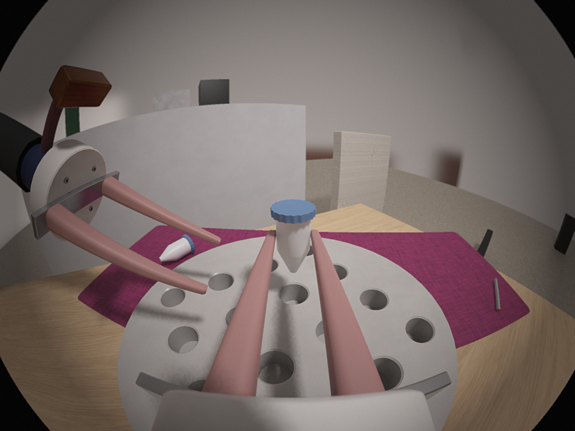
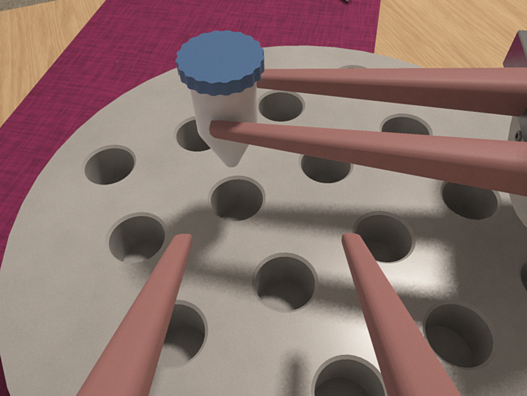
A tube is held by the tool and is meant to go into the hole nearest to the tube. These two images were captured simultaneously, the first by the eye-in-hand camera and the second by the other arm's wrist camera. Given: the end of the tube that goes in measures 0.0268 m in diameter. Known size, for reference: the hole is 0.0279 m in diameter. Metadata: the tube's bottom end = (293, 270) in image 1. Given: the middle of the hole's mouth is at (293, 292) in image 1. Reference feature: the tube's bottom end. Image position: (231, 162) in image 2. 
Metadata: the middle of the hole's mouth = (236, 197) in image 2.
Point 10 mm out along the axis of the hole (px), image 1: (293, 285)
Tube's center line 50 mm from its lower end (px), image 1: (293, 218)
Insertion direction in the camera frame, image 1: [0.01, 0.92, 0.40]
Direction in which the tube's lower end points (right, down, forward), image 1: [0.01, 0.92, 0.40]
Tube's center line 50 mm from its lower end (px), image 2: (222, 76)
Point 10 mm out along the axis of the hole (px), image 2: (235, 185)
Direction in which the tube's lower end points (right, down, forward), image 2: [0.02, 0.61, 0.79]
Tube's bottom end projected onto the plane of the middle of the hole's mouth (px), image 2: (235, 197)
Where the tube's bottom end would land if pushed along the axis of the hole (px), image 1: (293, 292)
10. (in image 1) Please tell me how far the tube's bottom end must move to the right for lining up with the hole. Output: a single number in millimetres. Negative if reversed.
0
